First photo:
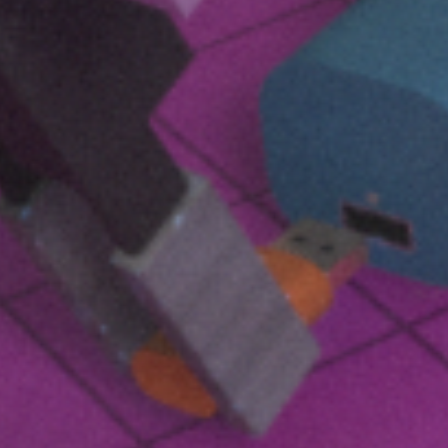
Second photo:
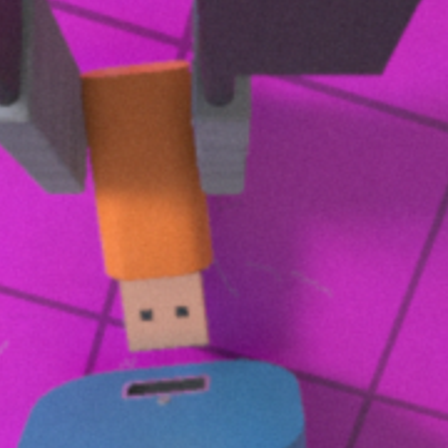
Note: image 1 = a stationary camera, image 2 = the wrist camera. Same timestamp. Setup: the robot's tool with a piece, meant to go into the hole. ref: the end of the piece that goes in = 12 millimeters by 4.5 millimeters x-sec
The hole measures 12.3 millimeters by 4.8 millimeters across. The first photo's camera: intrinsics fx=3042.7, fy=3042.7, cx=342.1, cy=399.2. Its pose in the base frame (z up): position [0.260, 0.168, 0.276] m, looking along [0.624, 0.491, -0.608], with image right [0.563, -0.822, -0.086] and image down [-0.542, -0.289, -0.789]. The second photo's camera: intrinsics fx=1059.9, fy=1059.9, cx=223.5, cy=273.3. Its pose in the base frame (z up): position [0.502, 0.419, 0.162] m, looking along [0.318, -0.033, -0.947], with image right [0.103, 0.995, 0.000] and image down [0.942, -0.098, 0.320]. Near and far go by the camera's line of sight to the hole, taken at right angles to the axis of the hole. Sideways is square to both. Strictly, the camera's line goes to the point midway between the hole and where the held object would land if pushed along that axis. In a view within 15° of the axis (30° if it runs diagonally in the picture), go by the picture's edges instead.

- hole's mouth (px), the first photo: (377, 226)
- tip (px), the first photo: (336, 237)
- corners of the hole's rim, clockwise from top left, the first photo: (343, 203), (408, 223), (411, 249), (345, 228)
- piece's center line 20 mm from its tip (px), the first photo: (260, 305)
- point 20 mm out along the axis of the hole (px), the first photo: (303, 293)
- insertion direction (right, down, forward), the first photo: [0.56, -0.54, 0.62]
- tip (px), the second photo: (169, 343)
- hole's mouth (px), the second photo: (166, 386)
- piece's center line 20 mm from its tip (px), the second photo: (153, 216)
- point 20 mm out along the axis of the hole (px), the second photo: (150, 266)
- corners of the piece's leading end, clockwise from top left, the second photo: (131, 341), (209, 333), (208, 345), (129, 352)
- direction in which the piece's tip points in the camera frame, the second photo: [0.10, 0.94, 0.32]
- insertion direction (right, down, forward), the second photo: [0.10, 0.94, 0.32]
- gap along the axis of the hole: 8.3 mm
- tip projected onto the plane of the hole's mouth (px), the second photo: (176, 392)
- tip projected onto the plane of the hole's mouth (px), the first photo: (366, 209)

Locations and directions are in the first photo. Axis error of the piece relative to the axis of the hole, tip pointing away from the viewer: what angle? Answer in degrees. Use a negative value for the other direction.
0

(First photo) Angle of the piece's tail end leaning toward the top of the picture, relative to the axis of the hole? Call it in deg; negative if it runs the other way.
0

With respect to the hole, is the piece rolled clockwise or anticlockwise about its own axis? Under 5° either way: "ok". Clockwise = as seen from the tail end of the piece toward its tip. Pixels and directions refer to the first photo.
ok

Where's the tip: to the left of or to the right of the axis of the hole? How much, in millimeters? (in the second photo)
1.4 mm right

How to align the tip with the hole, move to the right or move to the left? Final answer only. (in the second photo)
left
